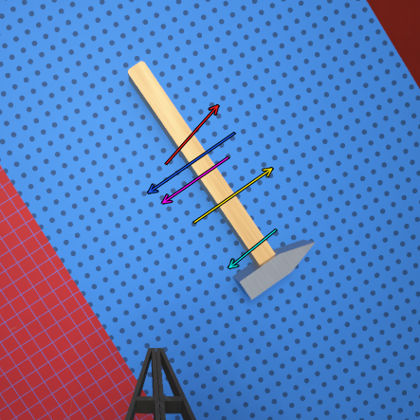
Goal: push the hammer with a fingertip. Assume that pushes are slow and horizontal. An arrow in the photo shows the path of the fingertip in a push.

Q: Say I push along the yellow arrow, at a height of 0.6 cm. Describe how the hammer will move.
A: It slides, and turns clockwise by about 45° (seen from above).
